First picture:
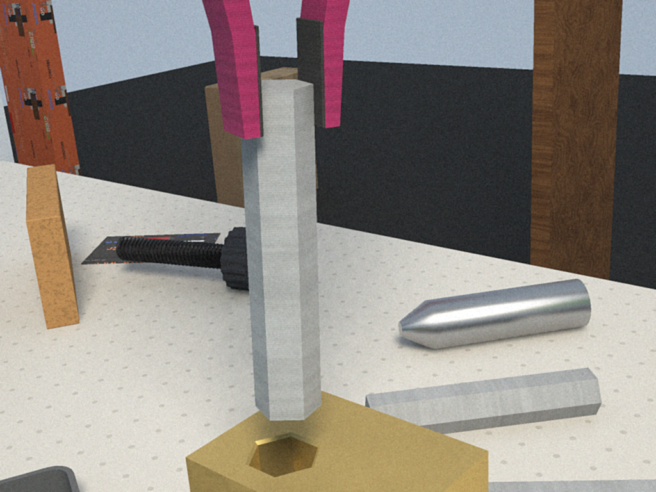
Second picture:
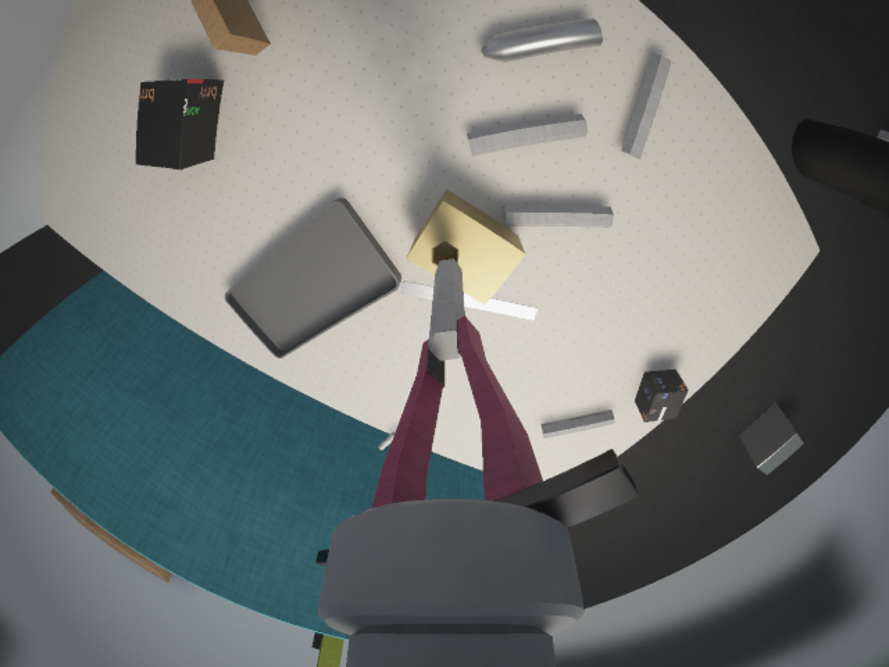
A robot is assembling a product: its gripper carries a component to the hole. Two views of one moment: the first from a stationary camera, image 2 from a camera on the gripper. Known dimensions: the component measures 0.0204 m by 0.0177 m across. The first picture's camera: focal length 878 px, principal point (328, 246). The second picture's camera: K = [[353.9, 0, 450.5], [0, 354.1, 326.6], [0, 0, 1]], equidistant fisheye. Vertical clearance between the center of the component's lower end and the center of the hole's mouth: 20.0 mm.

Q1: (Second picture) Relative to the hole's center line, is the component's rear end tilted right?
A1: yes

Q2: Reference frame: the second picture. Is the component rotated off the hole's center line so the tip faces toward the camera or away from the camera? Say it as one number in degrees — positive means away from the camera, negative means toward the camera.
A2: +1

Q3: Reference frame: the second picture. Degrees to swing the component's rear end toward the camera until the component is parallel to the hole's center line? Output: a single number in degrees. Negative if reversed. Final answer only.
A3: -1

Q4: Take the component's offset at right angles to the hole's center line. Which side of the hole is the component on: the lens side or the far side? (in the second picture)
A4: the far side

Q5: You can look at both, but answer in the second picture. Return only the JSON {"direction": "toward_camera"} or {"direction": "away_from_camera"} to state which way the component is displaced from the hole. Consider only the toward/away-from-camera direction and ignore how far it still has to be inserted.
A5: {"direction": "away_from_camera"}

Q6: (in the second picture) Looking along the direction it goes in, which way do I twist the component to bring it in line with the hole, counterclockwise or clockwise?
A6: Twist it 20° counterclockwise.

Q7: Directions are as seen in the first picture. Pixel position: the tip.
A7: (288, 405)

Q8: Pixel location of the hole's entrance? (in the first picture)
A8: (283, 453)

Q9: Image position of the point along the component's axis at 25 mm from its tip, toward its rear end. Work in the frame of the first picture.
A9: (285, 331)

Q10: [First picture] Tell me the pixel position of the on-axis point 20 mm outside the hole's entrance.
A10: (278, 399)

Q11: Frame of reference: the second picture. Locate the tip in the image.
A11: (448, 270)

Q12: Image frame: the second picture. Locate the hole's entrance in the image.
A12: (445, 256)

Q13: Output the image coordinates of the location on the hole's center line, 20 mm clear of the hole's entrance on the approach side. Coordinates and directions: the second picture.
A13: (443, 265)

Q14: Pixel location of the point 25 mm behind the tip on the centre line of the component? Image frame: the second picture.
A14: (448, 284)

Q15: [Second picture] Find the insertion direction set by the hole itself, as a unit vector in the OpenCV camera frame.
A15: [0.04, -0.55, 0.84]

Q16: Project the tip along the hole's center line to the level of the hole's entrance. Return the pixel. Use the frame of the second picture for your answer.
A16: (449, 260)

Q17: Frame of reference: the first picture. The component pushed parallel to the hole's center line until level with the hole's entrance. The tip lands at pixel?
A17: (293, 460)
